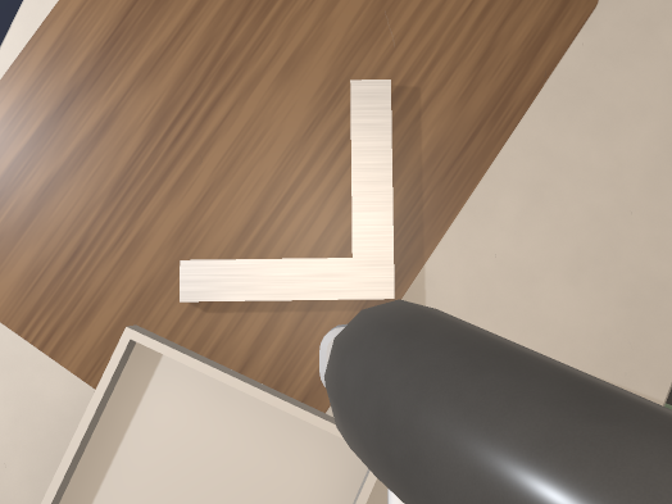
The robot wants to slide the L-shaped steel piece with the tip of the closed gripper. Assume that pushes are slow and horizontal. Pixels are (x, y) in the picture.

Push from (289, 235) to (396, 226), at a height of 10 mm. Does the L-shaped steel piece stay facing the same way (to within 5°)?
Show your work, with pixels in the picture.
In the picture, it goes mostly right.
The center of mass is at (326, 228).
The push's line passes through the center of mass.
Pushing right, through the center of mass, slides it with almost no turn.
Answer: Yes
